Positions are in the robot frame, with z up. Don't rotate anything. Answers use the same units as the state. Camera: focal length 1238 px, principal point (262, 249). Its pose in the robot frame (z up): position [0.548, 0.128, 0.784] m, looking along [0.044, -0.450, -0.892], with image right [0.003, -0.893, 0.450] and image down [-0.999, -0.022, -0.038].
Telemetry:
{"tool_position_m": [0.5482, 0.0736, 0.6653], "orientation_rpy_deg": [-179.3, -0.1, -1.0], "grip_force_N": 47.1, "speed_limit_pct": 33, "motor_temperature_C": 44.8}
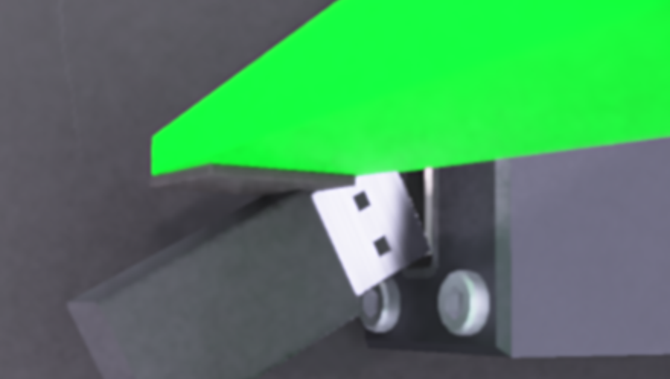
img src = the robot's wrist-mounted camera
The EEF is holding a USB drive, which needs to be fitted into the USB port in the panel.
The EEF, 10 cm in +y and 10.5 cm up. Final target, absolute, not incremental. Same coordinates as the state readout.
[0.5482, 0.1736, 0.7703]
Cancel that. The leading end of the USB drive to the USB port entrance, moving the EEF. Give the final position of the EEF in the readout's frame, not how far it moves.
[0.5475, 0.0696, 0.6629]
